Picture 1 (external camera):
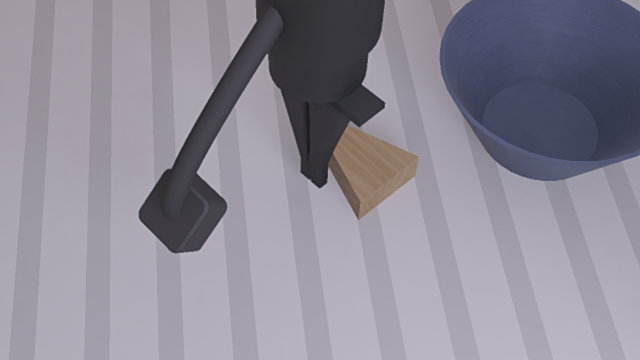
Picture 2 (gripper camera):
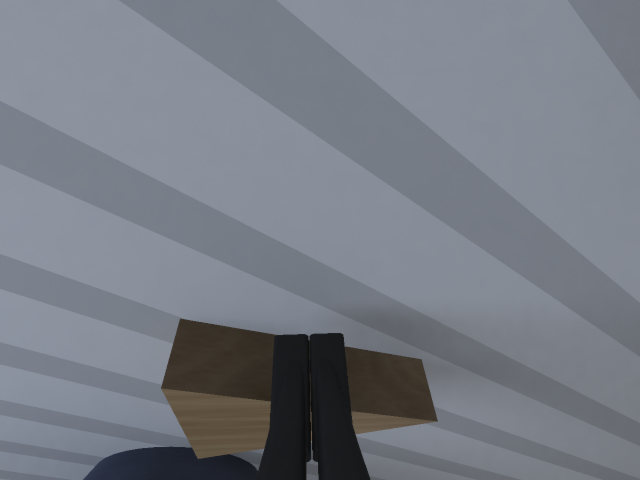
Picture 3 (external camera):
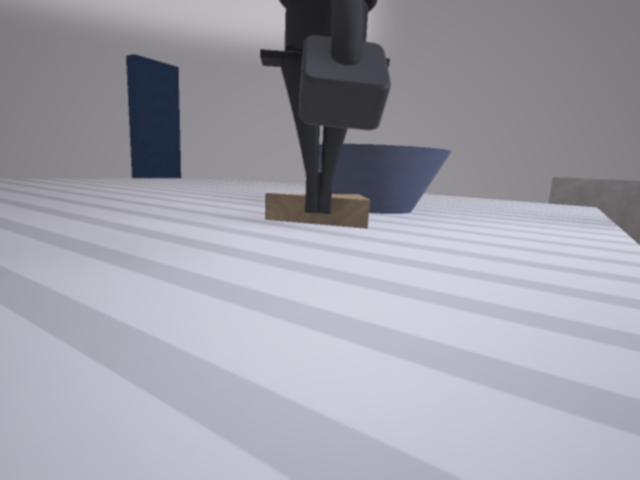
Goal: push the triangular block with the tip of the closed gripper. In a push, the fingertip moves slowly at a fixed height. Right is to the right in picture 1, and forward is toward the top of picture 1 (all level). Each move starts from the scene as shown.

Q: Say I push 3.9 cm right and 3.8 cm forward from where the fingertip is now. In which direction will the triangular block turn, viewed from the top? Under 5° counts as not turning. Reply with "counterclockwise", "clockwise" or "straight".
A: clockwise

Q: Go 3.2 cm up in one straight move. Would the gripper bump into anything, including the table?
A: No.

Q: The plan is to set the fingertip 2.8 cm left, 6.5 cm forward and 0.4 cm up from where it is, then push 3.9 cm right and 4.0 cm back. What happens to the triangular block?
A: It slides, and turns clockwise by about 15° (seen from above).

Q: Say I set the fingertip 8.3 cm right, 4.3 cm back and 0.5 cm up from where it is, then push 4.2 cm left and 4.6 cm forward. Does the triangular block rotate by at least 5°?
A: No.

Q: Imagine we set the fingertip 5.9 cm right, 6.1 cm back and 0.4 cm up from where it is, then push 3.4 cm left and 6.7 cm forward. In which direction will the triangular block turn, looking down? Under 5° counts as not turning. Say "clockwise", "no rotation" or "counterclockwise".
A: clockwise

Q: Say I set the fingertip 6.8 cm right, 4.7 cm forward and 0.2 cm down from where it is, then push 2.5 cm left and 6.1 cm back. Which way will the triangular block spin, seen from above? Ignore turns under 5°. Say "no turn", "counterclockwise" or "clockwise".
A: clockwise
